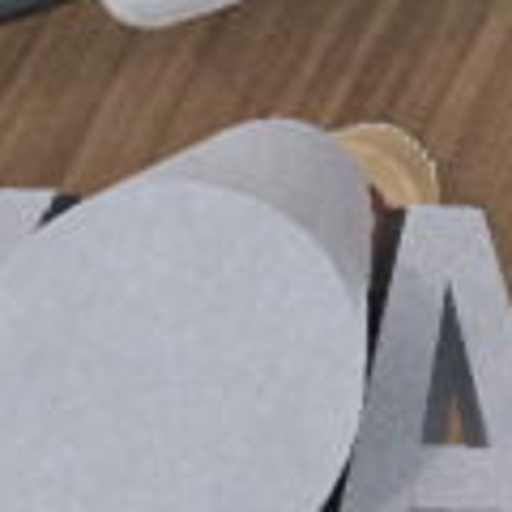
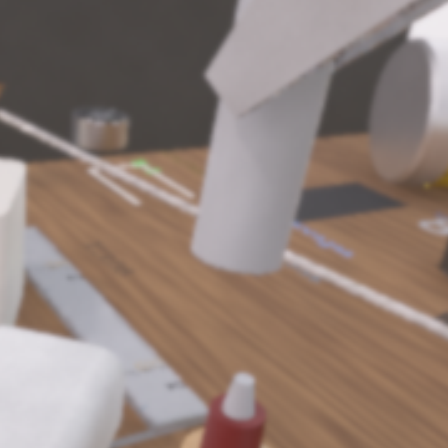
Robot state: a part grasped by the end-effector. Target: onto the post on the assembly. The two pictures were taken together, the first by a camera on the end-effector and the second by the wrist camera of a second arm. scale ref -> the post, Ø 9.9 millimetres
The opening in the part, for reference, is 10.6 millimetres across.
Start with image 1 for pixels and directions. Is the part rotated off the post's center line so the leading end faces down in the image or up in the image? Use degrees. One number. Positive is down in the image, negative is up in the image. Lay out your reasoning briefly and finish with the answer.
Leading end at (270, 220)
30 mm back along its center line: (211, 311)
If it were straight, that would be at (145, 310)
The difference has a component of 2.5 px down in the image
At about 25.04 px/mm, that's 2.5 / 25.04 = 0.1 mm
Its rear end leans asin(0.1 / 30) = 0° that way
So: 0
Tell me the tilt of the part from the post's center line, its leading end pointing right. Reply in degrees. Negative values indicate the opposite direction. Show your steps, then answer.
Leading end at (270, 220)
30 mm back along its center line: (211, 311)
If it were straight, that would be at (145, 310)
The difference has a component of 64.8 px right
At about 24.4 px/mm, that's 64.8 / 24.4 = 2.7 mm
Its rear end leans asin(2.7 / 30) = 5° that way, so its leading end points left
So: -5
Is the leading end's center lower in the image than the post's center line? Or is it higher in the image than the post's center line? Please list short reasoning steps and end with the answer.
Leading end at (270, 220), post at (312, 253)
Gap along the axis ≈ 19.0 mm
Pushed straight on, it lands at (311, 190)
Its miss has a component of 62.6 px up in the image
Scale that way ≈ 13.19 px/mm
Offset = 62.6 / 13.19 = 4.7 mm
So: Higher
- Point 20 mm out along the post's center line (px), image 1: (268, 300)
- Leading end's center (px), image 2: (236, 257)
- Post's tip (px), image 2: (244, 379)
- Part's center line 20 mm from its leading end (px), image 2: (268, 115)
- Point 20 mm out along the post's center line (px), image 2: (268, 260)
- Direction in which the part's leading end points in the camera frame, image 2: [-0.13, 0.89, 0.43]
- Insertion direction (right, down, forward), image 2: [-0.07, 0.87, 0.50]
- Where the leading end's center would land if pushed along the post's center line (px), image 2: (216, 368)
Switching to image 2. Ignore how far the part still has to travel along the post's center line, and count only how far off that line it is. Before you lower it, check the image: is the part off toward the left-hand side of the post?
Yes
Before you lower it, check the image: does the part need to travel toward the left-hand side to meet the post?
No
